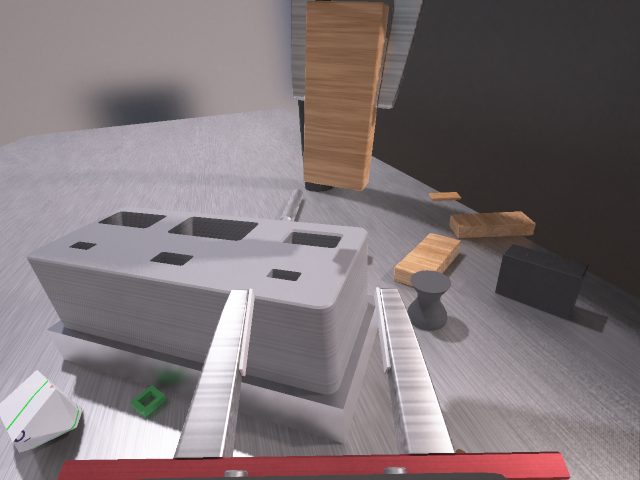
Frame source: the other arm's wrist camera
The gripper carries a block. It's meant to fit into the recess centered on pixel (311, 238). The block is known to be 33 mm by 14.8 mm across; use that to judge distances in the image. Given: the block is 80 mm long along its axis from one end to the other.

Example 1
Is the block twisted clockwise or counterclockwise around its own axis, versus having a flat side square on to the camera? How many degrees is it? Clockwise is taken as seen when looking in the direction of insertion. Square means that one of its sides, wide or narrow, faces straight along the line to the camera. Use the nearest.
15.5° clockwise
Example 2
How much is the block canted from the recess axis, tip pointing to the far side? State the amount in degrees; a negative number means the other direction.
+2.4
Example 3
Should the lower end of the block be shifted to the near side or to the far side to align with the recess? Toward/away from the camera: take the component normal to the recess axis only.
far side
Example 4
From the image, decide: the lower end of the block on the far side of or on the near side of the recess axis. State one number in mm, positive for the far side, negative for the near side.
-10.9
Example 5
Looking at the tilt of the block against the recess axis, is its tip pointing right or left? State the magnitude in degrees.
6.2° left
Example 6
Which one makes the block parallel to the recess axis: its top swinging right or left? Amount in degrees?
6.2° left
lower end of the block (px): [335, 182]
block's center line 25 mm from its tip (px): [339, 135]
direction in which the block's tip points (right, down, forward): [-0.04, 0.86, 0.50]
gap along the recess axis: 38.6 mm
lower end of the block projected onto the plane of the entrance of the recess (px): [338, 244]
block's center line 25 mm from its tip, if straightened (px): [333, 134]
